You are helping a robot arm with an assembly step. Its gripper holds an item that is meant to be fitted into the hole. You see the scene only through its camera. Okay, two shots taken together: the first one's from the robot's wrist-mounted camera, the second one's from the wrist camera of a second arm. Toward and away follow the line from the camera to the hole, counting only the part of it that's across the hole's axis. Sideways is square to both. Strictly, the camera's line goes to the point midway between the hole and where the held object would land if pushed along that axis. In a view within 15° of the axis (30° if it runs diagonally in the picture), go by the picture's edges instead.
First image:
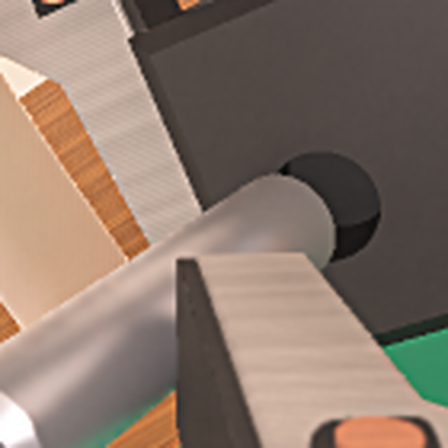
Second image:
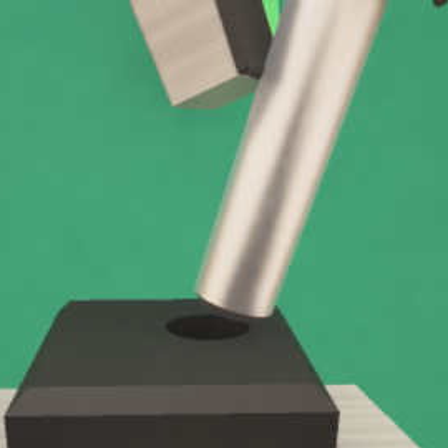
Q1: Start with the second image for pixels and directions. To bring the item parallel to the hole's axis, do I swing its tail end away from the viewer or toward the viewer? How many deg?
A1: 0.8° away
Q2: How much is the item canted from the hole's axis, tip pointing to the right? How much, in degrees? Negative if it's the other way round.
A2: -16.9
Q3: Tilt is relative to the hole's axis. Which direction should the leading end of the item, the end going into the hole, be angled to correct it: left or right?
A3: right
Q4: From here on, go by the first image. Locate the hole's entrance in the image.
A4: (322, 207)
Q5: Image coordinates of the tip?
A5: (290, 223)
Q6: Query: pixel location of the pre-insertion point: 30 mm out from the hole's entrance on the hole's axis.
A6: (262, 309)
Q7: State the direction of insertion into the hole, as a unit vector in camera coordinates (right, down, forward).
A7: [0.33, -0.31, 0.89]
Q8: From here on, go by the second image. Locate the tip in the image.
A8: (229, 309)
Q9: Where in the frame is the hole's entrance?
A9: (207, 326)
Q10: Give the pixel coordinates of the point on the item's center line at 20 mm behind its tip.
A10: (278, 167)
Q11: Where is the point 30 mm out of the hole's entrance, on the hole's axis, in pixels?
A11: (210, 96)
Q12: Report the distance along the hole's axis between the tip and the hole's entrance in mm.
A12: 2.5 mm
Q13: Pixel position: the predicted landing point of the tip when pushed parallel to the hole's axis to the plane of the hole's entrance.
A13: (229, 326)
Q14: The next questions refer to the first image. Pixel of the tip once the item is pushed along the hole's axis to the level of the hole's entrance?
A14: (294, 216)
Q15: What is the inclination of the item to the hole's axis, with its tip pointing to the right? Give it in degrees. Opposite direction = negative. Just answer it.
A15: 11.9
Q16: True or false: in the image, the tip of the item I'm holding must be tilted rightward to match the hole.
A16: False
